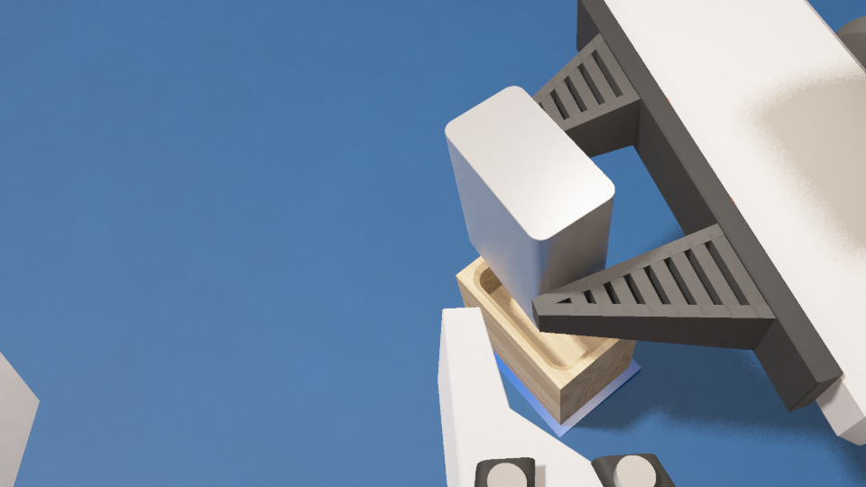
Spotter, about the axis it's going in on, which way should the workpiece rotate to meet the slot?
Counterclockwise

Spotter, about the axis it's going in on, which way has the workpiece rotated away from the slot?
Clockwise

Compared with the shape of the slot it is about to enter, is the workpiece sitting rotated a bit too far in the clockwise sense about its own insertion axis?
Yes

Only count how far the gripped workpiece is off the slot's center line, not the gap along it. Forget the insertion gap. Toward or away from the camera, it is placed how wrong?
Too far away from the camera

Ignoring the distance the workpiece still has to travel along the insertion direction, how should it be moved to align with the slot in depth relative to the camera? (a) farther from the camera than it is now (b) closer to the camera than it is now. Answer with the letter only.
b

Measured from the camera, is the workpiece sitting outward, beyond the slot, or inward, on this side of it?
Outward

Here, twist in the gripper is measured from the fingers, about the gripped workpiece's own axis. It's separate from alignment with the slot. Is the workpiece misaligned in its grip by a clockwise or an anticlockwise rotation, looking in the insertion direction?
Anticlockwise

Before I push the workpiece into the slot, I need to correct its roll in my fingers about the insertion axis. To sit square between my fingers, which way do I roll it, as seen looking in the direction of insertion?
Clockwise

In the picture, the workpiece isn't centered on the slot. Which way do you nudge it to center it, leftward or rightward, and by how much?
Rightward, 2.8 mm

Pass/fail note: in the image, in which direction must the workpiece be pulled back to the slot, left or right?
Right

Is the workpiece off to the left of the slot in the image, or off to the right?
It's off to the left.
